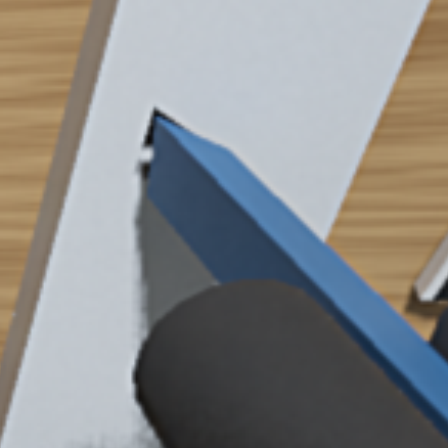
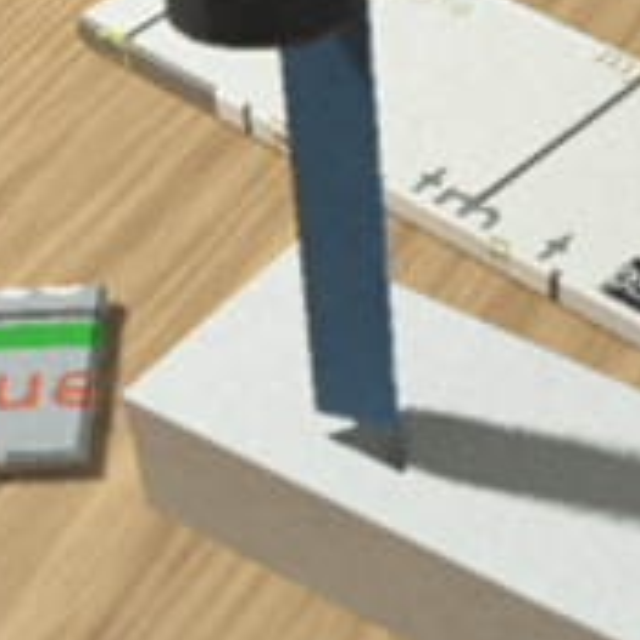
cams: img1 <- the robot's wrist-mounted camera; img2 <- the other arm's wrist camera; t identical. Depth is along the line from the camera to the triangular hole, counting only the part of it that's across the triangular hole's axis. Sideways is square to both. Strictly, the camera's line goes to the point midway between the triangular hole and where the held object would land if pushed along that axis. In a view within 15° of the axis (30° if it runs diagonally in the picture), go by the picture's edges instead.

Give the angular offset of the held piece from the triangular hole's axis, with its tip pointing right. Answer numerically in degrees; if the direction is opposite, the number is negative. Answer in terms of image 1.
-14
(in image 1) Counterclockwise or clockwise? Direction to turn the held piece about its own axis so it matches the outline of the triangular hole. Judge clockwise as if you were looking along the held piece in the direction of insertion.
Clockwise
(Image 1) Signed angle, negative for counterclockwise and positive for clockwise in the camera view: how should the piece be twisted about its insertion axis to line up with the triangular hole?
7°
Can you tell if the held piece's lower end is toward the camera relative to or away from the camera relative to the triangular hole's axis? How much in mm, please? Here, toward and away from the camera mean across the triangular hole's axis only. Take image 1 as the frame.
0.8 mm toward
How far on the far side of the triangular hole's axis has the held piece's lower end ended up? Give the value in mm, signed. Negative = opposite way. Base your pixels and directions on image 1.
-0.8
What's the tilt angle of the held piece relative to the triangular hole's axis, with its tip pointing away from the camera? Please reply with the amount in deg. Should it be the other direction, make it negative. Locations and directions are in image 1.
3
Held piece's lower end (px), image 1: (175, 152)
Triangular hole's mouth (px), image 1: (169, 148)
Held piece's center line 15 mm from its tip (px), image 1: (247, 229)
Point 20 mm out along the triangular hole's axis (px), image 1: (197, 283)
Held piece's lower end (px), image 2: (370, 412)
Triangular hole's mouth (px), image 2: (380, 437)
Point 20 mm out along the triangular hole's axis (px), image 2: (360, 228)
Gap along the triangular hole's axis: 2.2 mm
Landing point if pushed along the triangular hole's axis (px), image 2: (372, 433)
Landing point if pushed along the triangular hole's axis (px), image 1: (172, 139)
